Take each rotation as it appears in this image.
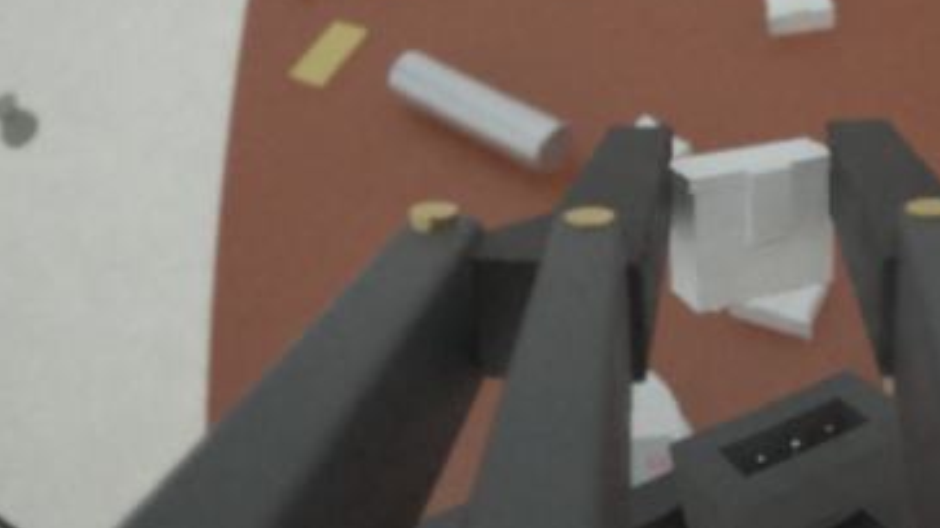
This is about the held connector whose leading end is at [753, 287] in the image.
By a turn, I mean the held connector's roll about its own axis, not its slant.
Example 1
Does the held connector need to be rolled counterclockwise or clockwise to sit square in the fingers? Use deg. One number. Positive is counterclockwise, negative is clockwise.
-27

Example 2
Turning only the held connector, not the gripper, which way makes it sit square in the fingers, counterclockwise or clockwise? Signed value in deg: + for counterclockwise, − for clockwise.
-27
